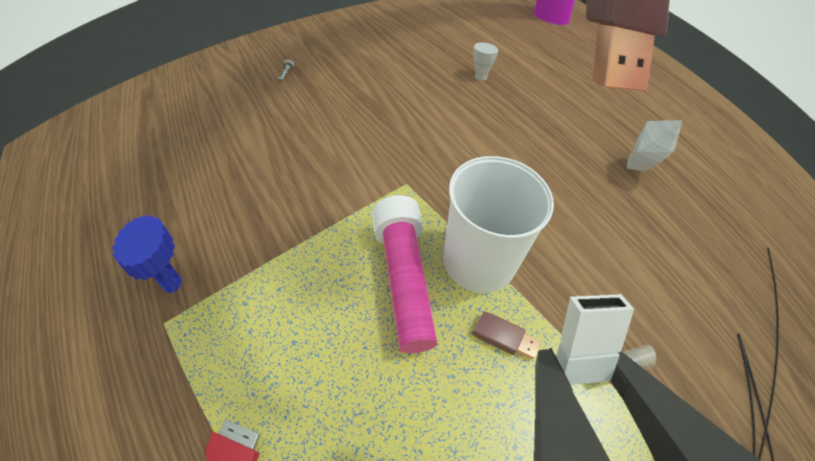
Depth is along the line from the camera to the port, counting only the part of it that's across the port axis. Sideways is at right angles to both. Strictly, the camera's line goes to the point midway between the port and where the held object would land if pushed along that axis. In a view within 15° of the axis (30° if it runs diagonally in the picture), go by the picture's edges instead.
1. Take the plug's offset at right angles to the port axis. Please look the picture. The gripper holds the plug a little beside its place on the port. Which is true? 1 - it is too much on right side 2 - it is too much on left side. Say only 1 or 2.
2

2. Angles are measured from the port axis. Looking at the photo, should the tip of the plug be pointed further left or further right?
It should be pointed further right.

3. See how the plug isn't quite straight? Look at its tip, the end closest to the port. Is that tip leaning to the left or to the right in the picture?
Left

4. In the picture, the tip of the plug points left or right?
left

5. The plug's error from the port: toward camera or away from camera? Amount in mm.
Toward camera, 7 mm.

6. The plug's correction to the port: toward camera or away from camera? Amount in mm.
Away from camera, 7 mm.

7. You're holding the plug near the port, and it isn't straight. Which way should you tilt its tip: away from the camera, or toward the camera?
toward

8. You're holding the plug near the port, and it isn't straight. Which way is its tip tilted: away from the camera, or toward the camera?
away

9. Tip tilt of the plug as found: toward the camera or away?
As found, the tip is tilted 8° away from the camera.
